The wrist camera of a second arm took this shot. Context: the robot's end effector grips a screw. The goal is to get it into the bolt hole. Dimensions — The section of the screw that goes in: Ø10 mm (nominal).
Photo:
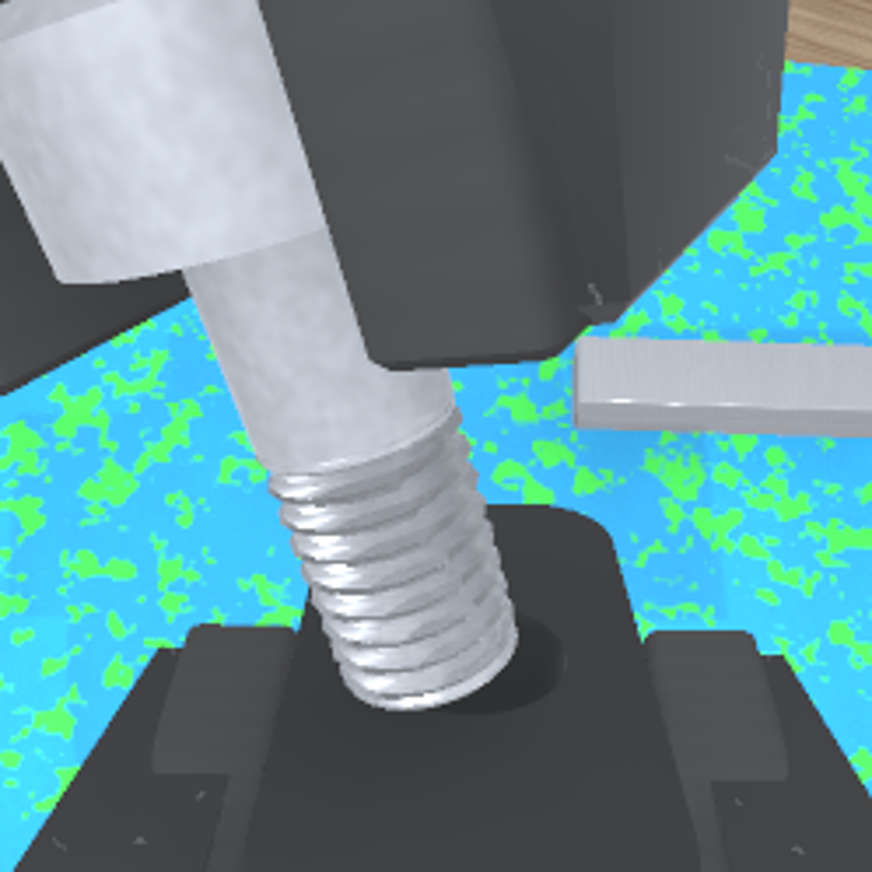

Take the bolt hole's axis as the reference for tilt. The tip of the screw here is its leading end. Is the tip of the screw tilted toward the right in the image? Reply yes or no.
yes

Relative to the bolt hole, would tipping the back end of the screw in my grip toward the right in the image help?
Yes
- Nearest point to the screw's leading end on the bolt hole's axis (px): (473, 618)
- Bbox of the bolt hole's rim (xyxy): [379, 606, 567, 714]
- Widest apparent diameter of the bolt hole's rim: 188 px
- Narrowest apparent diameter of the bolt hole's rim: 108 px
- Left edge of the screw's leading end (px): (348, 674)

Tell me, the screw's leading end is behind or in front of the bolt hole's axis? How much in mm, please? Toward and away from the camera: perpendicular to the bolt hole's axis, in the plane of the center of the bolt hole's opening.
3.7 mm in front

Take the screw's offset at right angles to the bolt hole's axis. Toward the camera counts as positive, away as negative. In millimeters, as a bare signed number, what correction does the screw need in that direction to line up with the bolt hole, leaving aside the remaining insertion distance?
-3.7
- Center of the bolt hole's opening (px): (473, 655)
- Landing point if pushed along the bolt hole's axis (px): (433, 694)
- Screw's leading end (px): (432, 655)
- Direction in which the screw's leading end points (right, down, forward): [0.24, 0.81, 0.54]
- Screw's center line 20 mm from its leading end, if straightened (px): (425, 274)
